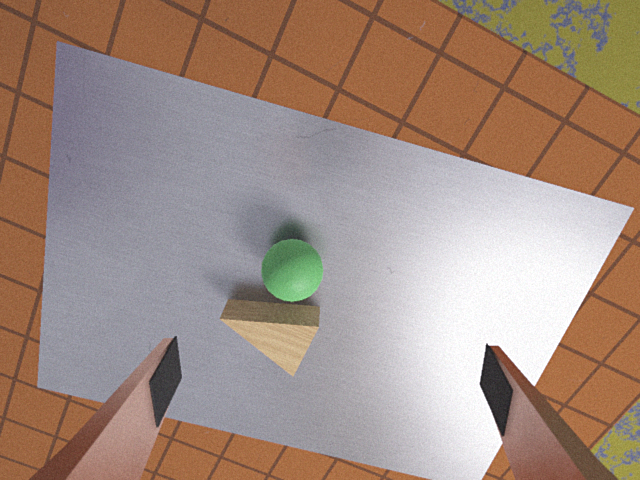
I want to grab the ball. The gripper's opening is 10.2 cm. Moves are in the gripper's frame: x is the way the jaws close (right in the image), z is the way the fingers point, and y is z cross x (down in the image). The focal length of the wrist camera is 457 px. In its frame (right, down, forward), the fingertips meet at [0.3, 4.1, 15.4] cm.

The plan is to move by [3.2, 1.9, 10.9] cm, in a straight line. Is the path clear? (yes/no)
no
